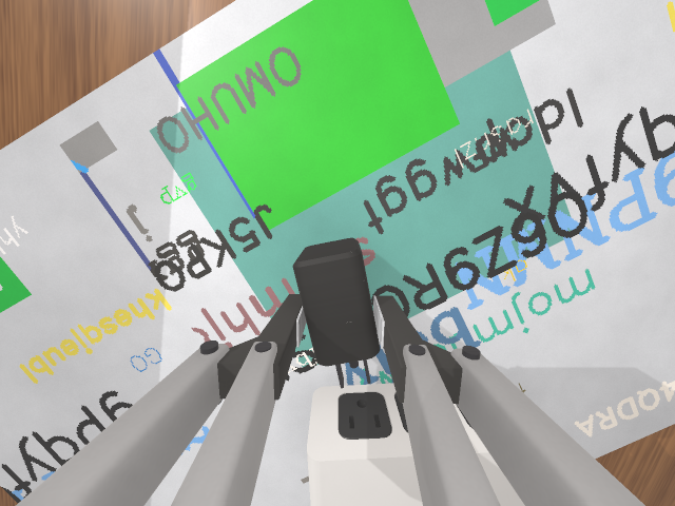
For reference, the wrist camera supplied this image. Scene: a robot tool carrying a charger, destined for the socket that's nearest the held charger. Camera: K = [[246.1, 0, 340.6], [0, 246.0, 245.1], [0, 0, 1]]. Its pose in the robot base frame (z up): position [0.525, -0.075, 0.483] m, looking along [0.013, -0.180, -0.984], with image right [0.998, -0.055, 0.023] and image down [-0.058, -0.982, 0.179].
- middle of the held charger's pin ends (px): (355, 373)
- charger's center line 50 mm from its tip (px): (334, 279)
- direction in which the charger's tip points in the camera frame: [0.20, 0.96, 0.19]
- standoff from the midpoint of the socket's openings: 24.3 mm
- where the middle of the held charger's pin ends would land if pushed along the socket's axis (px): (356, 415)
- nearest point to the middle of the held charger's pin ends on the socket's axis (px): (362, 371)
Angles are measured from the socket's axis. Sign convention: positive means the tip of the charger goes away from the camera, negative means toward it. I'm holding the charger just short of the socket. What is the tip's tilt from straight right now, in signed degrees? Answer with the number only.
2
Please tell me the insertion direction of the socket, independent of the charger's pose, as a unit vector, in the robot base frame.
[-0.02, -1.00, 0.00]
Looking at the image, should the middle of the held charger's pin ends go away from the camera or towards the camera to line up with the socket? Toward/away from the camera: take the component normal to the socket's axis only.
away
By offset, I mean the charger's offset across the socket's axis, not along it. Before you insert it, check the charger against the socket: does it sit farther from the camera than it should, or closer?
Closer
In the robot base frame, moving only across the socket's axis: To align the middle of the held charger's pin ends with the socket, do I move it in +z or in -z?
-z
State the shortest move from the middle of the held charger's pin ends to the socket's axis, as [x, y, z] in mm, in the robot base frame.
[3.8, -0.1, -1.8]
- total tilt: 9 degrees
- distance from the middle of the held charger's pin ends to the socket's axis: 4.2 mm
